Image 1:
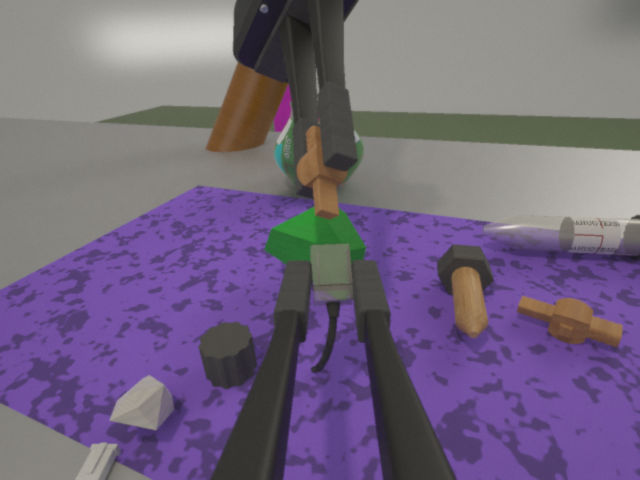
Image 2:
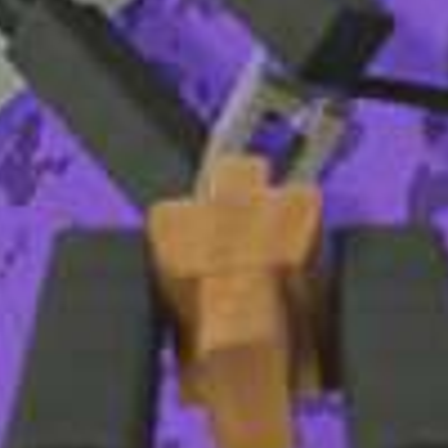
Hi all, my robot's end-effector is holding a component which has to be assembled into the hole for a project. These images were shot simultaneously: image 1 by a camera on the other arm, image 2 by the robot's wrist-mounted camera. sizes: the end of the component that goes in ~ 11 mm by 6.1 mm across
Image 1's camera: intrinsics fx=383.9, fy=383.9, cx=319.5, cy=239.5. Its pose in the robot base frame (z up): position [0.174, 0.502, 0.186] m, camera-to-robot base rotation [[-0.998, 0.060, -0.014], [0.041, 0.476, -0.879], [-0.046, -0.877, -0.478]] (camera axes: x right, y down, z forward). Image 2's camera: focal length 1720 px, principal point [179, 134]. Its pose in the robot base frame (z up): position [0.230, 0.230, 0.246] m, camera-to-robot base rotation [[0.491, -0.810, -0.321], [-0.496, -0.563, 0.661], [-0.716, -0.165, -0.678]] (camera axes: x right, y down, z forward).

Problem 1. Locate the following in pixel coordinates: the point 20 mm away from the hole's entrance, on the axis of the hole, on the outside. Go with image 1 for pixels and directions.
[326, 207]
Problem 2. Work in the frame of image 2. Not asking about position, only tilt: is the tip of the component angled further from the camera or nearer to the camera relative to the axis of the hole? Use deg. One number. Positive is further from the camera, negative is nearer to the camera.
-1
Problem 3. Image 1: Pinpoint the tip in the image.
[326, 215]
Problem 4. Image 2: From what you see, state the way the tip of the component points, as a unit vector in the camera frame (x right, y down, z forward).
[0.03, -0.34, 0.94]
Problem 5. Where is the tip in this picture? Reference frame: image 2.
[245, 196]
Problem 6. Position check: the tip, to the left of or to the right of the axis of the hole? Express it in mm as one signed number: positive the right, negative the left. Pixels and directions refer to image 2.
-1.9
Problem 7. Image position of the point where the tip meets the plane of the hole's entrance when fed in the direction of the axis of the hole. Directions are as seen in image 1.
[328, 247]
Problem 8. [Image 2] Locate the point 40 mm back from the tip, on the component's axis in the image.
[248, 371]
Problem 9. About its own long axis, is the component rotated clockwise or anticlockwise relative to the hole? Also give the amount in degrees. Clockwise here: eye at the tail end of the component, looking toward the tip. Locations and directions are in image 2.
Anticlockwise, 35°
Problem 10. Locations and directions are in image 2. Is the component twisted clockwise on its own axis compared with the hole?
No
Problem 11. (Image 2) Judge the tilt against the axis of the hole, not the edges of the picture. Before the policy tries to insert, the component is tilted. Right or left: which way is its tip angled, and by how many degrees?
Left, 4 degrees
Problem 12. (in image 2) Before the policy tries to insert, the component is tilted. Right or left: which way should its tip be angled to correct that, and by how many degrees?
Right, 4 degrees
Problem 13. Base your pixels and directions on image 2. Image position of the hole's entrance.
[268, 160]
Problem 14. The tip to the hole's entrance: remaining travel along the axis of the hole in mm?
15.4 mm
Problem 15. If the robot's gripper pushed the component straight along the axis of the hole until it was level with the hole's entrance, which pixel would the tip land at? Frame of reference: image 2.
[254, 150]
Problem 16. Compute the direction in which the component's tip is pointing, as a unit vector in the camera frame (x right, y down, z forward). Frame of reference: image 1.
[0.07, 0.91, -0.41]
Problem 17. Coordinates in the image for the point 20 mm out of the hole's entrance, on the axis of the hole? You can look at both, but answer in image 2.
[259, 222]
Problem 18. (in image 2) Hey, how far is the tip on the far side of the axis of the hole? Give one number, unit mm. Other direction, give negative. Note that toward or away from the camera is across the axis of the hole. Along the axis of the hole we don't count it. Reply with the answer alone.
-0.9
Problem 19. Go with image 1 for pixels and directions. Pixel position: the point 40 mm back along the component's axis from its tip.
[320, 143]
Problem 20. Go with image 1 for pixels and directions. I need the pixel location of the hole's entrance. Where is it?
[329, 248]
